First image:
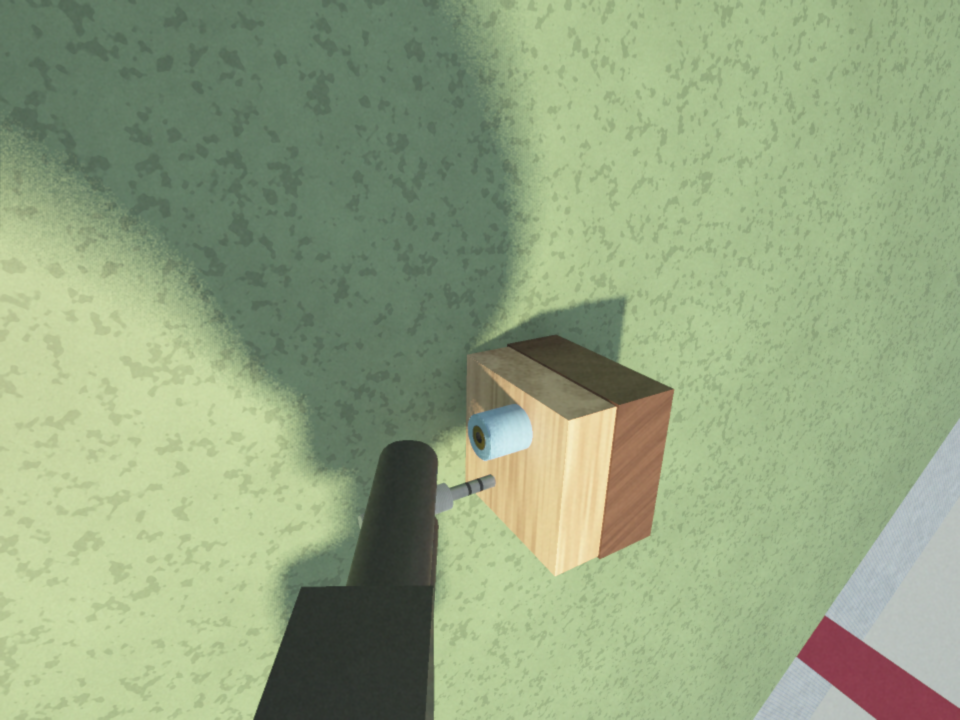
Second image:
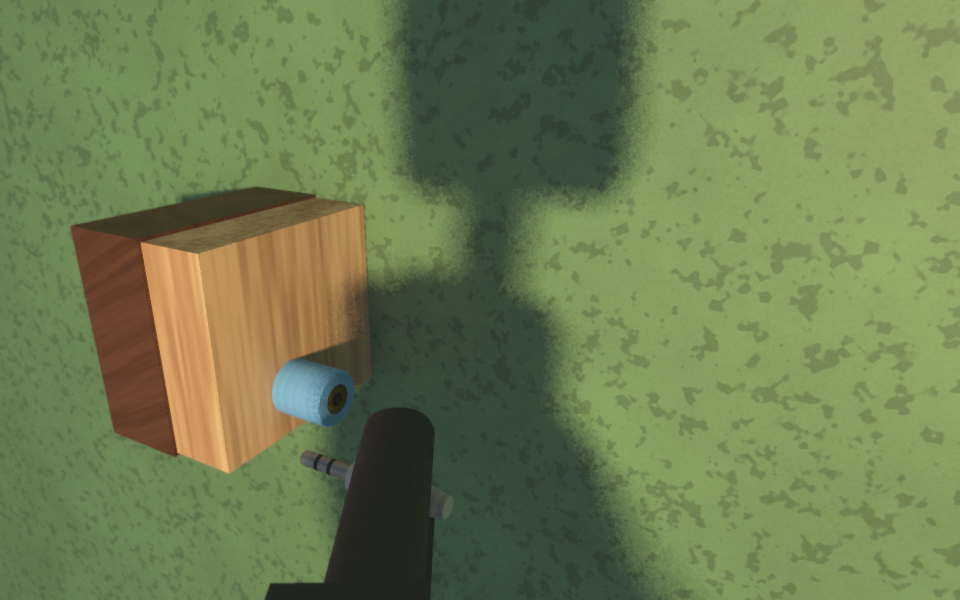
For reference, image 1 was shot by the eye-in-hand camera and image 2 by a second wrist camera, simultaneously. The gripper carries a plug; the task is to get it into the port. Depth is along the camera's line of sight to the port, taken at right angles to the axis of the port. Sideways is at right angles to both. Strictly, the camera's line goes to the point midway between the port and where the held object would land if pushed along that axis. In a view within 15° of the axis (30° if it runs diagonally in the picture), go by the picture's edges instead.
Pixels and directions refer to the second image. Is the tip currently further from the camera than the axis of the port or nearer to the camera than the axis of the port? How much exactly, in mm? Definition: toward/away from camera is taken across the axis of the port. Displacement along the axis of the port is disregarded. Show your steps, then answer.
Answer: The second image: tip at (303,457), port at (337,399)
The first image: tip at (493,479), port at (478,437)
Let g be the gap along the axis, d the offset away from the second image's camera, and s the offset downward in the second image
s ≈ 14.9 mm
In the second image it looks -2.8 mm out along the axis: 0.82 g + 0.57 d - 0.03 s = -2.8
In the first image it looks 11.7 mm across the axis (down is positive): -0.96 d - 0.28 s = 11.7
Solving: g = 8.6 mm, d = -16.5 mm
=> Nearer, 16.5 mm

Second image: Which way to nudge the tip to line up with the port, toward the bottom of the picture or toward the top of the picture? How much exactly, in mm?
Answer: Up, 14.9 mm
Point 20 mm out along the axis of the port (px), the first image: (419,454)
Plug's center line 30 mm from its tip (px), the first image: (387,516)
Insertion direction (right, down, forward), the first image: [0.86, -0.17, 0.48]
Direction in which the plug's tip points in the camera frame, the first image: [0.86, -0.17, 0.48]
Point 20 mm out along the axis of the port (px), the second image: (403,419)
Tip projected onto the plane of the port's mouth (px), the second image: (274,446)
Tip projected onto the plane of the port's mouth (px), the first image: (520,470)
